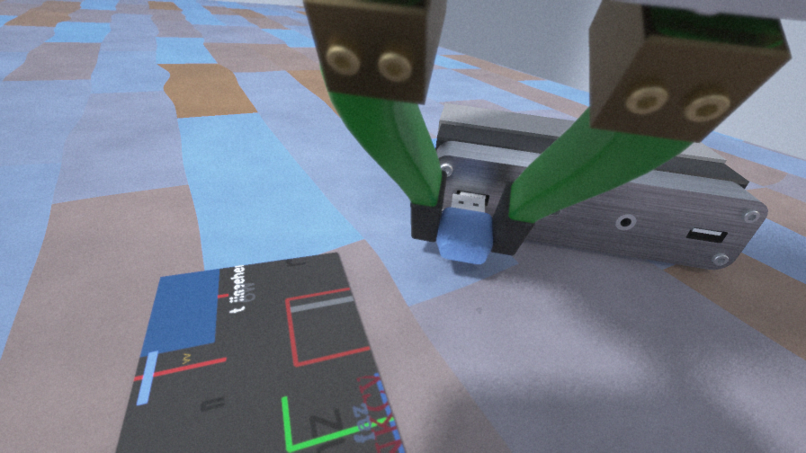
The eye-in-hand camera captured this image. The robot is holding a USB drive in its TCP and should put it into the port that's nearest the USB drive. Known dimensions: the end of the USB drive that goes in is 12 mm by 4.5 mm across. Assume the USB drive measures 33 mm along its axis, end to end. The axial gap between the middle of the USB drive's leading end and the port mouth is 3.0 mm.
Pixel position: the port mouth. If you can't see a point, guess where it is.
(472, 198)
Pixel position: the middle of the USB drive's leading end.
(468, 201)
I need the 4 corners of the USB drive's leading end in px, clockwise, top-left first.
(453, 193), (485, 198), (482, 208), (451, 203)
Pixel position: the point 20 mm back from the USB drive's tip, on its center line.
(465, 230)
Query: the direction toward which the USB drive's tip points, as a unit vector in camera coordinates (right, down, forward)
[0.17, -0.57, 0.81]
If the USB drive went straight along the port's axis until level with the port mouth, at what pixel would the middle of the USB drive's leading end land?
(468, 197)
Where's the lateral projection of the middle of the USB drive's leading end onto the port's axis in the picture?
(472, 201)
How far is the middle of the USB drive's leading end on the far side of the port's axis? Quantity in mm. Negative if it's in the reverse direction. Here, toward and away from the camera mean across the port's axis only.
0
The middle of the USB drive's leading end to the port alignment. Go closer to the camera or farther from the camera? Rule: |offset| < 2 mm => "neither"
neither
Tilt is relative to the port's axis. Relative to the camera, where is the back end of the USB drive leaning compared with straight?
Away from the camera
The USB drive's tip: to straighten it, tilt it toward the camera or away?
Away, by 2°.
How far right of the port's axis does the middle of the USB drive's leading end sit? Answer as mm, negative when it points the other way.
-2
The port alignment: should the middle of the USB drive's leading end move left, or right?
right
